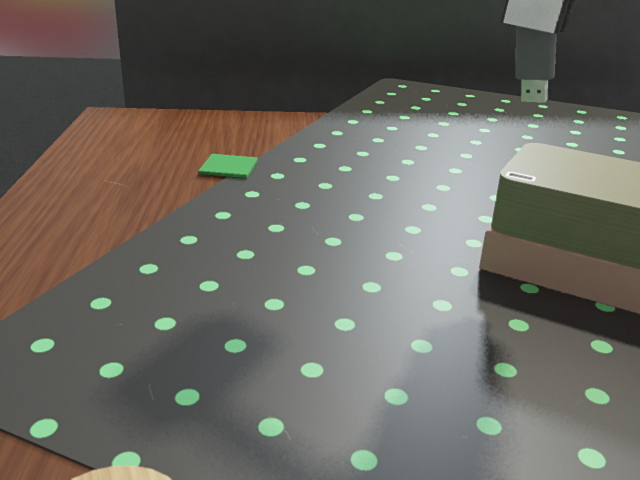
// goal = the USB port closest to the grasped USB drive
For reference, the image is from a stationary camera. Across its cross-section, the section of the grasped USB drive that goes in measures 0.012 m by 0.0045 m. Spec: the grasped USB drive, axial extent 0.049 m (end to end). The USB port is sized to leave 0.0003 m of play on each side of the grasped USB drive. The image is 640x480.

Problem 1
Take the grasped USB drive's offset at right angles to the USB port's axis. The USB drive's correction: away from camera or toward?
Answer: Away from the camera.
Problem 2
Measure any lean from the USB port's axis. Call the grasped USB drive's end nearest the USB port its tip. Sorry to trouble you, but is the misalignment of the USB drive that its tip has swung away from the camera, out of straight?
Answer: Yes
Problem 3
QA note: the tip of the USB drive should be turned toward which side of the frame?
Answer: Left
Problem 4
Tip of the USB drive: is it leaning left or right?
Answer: Right.
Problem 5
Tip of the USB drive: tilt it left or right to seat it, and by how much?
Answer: Left by 8.5°
